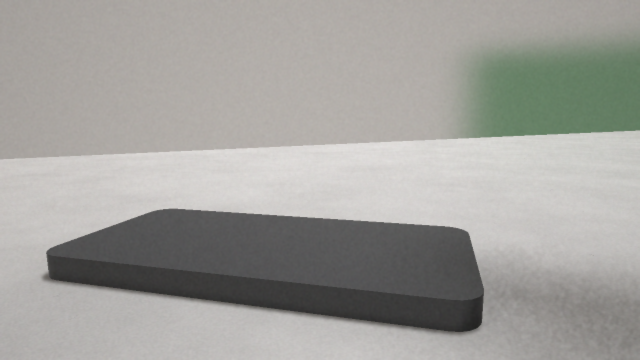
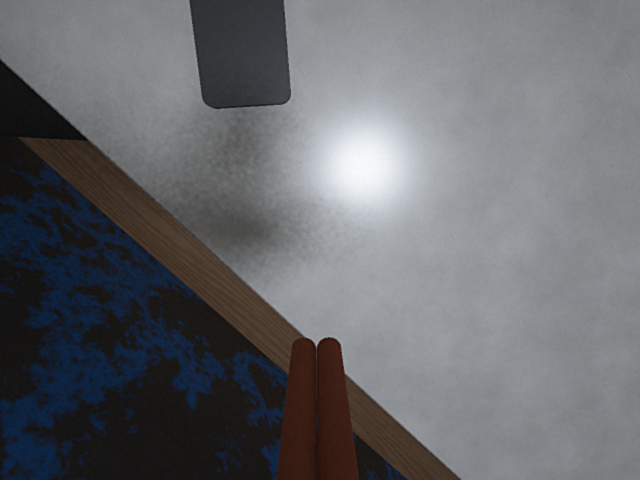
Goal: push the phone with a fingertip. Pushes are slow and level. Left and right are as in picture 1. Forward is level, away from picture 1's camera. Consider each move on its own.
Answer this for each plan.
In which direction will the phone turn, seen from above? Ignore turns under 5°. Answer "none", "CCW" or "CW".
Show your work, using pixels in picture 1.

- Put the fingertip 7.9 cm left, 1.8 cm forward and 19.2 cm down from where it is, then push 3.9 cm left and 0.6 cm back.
Center of mass: (270, 250)
Path: (520, 235) to (425, 241)
Looking along the push, its line passes 0.1 cm right of the center of mass.
That leaves almost no lever to turn it.
Answer: none

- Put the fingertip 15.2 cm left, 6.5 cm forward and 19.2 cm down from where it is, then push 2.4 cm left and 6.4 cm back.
Center of mass: (270, 250)
Path: (331, 208) to (268, 251)
The line of the push goes through the center of mass.
That leaves almost no lever to turn it.
Answer: none

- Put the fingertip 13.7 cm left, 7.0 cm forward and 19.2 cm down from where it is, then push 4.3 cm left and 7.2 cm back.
Center of mass: (270, 250)
Path: (361, 206) to (257, 255)
Looking along the push, its line passes 0.1 cm right of the center of mass.
That leaves almost no lever to turn it.
Answer: none

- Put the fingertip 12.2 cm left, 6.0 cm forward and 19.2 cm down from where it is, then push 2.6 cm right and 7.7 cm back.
Center of mass: (270, 250)
Path: (392, 210) to (520, 269)
Looking along the push, its line passes 7.0 cm left of the center of mass.
Pushing on the left turns it clockwise.
Answer: CW

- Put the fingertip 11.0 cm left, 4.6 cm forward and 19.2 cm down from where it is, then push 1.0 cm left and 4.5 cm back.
Center of mass: (270, 250)
Path: (424, 218) to (428, 251)
Looking along the push, its line passes 5.5 cm left of the center of mass.
Pushing on the left turns it clockwise.
Answer: CW

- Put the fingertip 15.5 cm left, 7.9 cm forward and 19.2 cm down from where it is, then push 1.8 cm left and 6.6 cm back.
Center of mass: (270, 250)
Path: (326, 202) to (281, 240)
The line of the push goes through the center of mass.
That leaves almost no lever to turn it.
Answer: none
